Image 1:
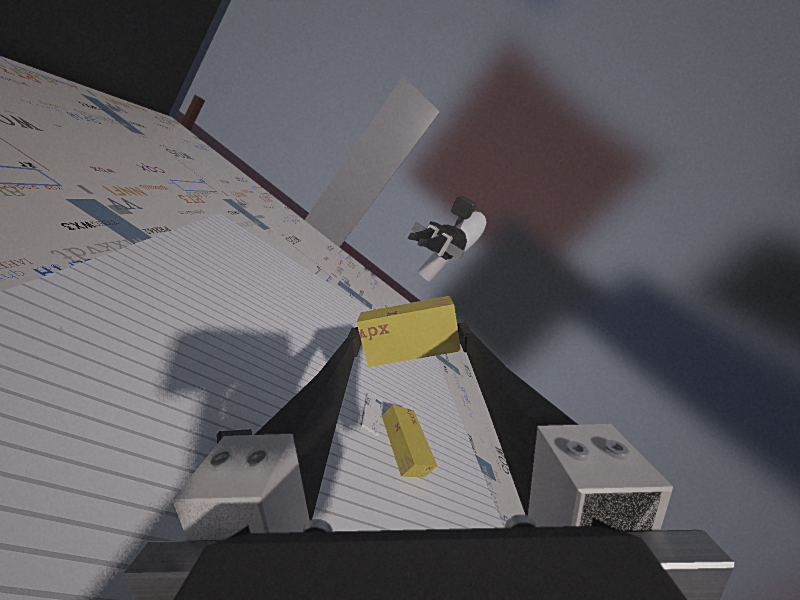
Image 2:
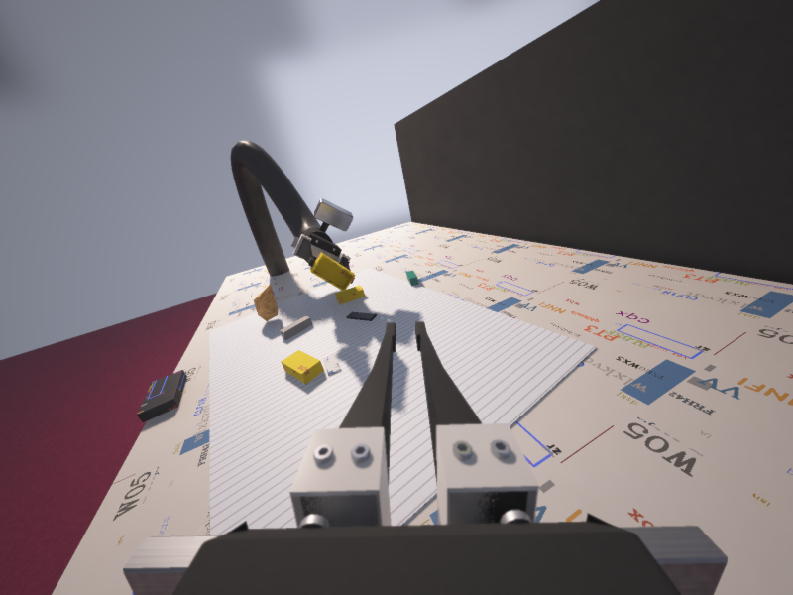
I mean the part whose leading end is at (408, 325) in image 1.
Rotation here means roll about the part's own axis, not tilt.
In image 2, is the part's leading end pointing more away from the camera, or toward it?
toward
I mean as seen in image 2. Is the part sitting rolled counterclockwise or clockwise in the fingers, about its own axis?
clockwise
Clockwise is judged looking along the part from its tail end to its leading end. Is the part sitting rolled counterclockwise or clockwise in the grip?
counterclockwise
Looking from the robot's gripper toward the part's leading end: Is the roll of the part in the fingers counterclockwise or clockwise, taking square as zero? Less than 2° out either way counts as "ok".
counterclockwise
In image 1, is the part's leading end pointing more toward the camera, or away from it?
away
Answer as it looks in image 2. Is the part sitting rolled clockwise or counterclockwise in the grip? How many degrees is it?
clockwise, 8°
